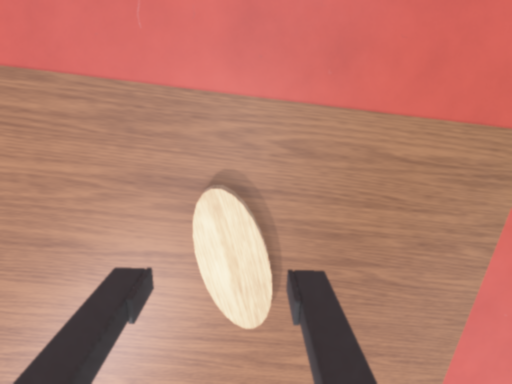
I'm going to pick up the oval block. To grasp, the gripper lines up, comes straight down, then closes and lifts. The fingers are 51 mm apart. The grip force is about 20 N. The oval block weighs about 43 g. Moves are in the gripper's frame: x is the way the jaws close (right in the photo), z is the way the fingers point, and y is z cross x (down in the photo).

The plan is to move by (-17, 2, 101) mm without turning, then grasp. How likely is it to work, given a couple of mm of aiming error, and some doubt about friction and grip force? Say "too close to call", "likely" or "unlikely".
unlikely
